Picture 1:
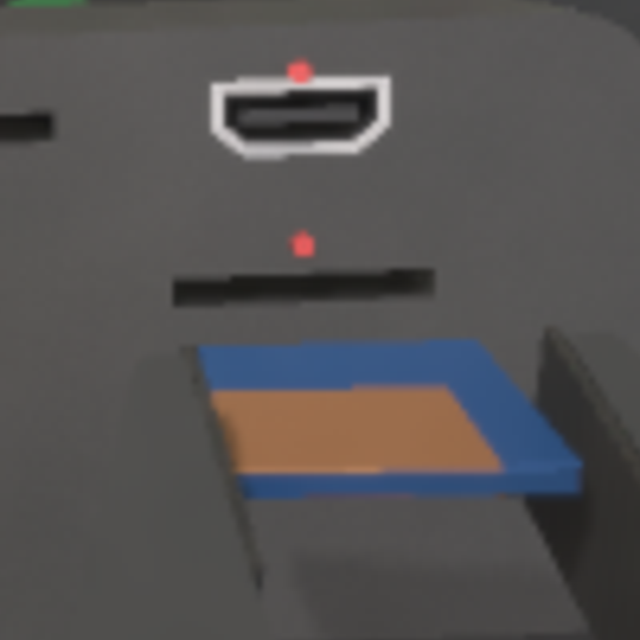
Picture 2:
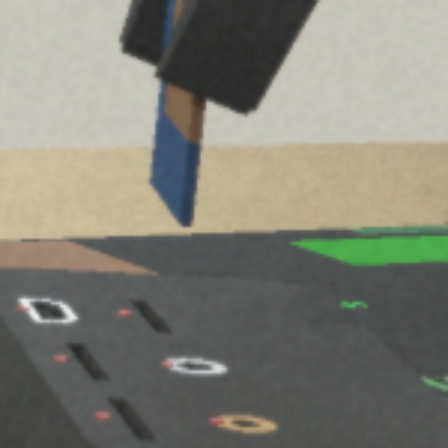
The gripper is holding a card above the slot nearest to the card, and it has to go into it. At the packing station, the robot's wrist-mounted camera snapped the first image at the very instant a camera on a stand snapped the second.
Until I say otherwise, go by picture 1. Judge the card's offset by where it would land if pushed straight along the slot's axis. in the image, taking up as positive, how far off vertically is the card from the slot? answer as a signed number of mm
-1 mm

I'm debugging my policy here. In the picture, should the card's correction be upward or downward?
Upward

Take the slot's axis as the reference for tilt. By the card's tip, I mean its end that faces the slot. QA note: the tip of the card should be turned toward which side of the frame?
Left

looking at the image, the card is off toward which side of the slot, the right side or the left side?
the left side

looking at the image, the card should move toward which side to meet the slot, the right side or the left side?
the right side
